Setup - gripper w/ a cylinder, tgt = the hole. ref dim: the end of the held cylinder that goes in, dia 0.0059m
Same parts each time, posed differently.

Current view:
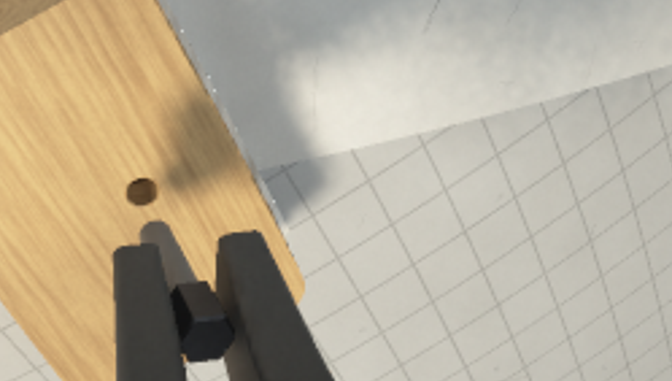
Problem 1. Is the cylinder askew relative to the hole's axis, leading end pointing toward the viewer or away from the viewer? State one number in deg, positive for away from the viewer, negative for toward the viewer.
4

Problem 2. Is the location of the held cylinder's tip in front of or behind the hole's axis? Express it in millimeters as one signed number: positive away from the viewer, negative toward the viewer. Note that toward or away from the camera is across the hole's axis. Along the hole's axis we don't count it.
1.4
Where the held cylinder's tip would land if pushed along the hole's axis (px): [145, 198]

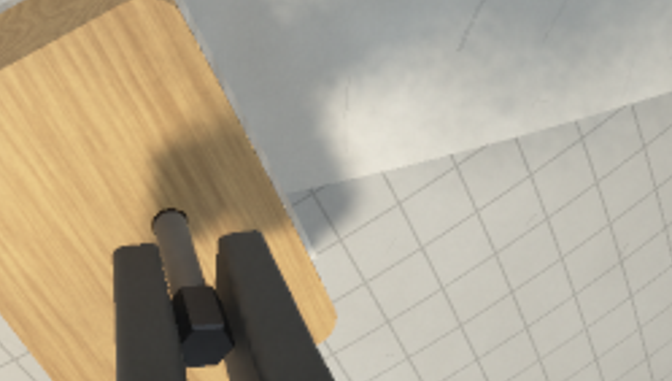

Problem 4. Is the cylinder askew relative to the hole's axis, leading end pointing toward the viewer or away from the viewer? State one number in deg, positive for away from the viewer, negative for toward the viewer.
0

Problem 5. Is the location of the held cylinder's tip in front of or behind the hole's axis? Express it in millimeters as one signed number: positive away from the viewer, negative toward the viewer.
0.0
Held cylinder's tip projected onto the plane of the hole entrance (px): [169, 223]
